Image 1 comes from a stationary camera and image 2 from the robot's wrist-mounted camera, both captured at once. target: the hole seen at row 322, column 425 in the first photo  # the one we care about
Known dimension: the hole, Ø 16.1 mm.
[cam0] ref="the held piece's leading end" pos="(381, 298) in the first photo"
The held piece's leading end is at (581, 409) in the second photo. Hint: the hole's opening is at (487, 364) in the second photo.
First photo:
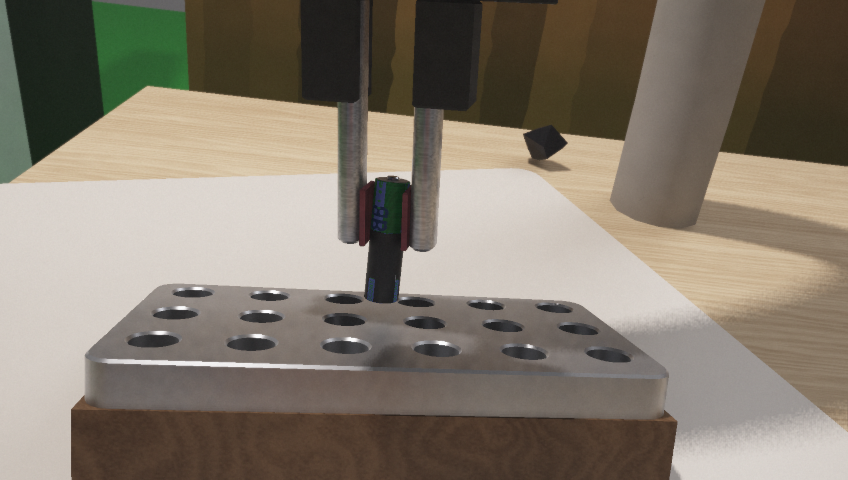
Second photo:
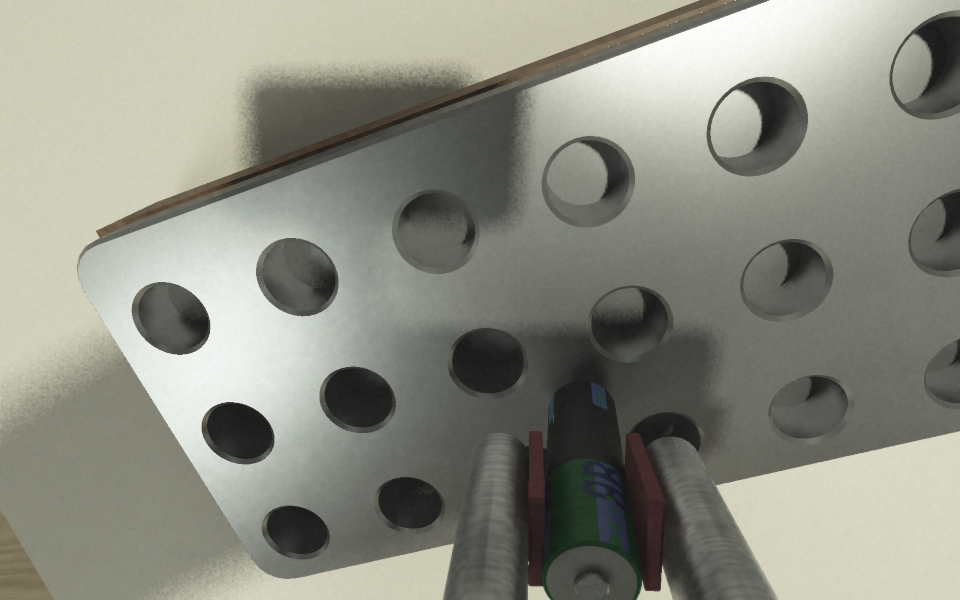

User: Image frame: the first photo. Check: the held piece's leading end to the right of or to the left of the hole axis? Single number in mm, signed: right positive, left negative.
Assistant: -18.6
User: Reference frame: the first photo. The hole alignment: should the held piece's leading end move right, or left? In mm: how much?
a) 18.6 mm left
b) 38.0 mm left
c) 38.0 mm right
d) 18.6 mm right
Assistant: d
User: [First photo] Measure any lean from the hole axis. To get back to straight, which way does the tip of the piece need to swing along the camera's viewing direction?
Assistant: Toward the camera
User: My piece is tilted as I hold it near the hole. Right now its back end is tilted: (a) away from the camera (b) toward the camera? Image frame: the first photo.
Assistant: b
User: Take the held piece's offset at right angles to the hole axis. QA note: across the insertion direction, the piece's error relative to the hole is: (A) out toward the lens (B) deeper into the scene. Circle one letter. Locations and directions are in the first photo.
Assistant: B
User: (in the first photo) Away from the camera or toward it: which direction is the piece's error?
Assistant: Away from the camera.
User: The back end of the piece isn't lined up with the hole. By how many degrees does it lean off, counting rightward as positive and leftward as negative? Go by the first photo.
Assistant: +2°
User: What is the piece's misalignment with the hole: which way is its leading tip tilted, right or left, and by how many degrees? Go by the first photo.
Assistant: Left, 2 degrees
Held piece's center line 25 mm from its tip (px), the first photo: (386, 240)
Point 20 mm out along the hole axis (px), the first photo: (429, 273)
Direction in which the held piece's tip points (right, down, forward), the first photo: [-0.11, 0.97, 0.23]
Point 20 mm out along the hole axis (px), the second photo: (481, 414)
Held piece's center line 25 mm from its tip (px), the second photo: (585, 478)
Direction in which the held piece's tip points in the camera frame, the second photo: [0.12, -0.34, 0.93]
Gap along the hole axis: 5.6 mm
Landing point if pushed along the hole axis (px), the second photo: (580, 396)
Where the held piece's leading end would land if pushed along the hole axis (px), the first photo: (380, 311)
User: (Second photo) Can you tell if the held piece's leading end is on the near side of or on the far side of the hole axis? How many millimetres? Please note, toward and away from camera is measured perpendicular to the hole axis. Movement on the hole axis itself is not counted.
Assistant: 7.9 mm to the far side
